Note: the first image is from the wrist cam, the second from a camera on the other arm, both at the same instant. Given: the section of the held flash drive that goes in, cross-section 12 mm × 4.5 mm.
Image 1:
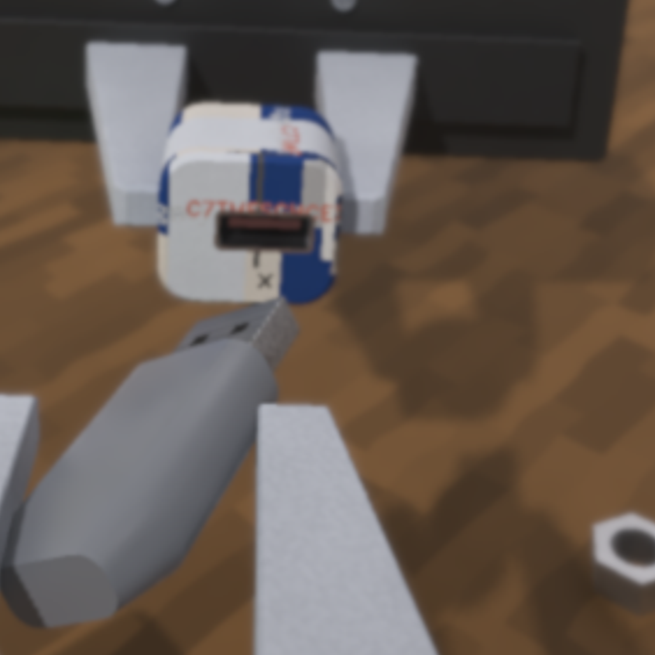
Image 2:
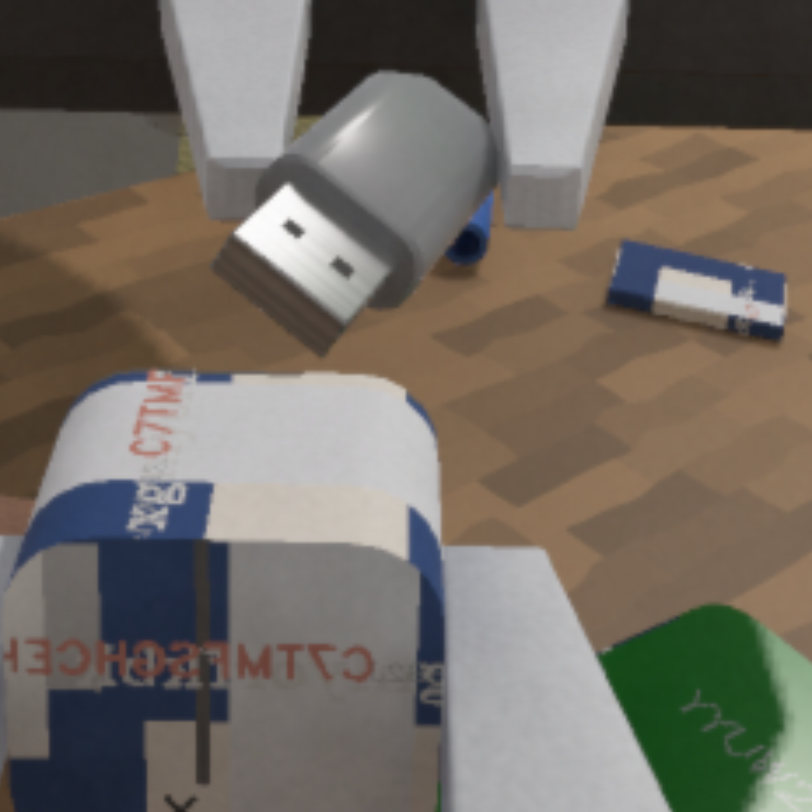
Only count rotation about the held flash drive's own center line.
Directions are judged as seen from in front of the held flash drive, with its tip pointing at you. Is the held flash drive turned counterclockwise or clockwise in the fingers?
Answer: clockwise
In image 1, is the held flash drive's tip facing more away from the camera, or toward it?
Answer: away
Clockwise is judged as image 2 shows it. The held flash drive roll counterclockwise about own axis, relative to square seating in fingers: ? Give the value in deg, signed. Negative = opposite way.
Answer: -30.3
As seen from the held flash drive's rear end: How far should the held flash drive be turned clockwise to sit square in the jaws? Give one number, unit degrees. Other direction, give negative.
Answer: 30.3
